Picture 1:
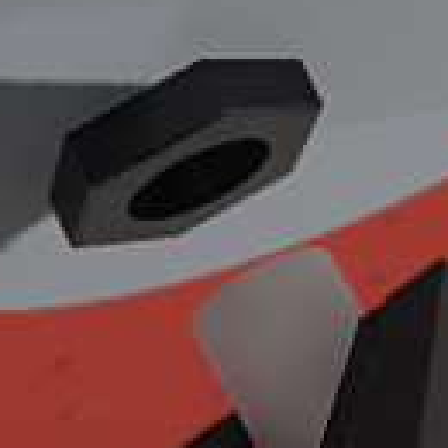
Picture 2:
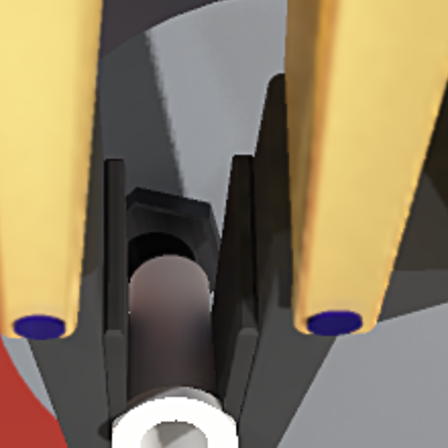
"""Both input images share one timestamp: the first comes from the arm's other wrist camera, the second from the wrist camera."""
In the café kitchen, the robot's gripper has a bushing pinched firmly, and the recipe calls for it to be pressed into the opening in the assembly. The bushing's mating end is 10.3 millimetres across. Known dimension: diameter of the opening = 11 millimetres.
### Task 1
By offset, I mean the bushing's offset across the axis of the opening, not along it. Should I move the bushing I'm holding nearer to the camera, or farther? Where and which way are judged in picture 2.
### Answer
I should move it farther.
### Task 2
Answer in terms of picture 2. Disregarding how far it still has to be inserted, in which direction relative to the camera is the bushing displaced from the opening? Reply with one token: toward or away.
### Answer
toward
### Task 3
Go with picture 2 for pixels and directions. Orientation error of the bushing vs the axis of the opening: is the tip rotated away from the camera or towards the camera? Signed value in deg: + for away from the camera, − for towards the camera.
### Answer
0
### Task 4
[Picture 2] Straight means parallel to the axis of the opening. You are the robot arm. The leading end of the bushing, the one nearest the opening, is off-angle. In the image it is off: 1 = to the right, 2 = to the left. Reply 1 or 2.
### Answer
2
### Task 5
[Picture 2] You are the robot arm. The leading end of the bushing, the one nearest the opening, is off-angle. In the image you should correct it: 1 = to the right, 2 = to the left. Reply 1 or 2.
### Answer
1
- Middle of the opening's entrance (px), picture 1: (200, 180)
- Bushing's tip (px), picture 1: (260, 290)
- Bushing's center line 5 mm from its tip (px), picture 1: (294, 352)
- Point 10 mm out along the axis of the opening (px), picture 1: (259, 301)
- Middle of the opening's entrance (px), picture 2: (155, 265)
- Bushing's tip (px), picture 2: (168, 288)
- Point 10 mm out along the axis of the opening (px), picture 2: (153, 308)
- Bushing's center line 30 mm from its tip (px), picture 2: (173, 441)
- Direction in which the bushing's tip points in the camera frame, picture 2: [0.09, -0.66, 0.75]
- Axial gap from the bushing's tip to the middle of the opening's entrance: 10.5 mm
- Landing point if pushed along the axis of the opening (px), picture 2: (170, 244)
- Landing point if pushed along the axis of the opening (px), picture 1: (196, 160)
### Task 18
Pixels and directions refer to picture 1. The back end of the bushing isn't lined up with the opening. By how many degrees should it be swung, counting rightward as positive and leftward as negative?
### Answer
-2°
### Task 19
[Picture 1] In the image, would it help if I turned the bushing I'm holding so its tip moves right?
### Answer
Yes
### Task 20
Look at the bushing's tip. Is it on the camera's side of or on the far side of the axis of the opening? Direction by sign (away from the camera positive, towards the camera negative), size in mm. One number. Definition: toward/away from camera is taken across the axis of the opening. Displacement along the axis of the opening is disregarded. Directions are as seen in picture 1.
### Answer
-4.0
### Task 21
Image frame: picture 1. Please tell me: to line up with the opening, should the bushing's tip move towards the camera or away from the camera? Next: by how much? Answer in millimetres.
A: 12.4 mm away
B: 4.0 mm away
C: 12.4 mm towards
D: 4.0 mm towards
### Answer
B
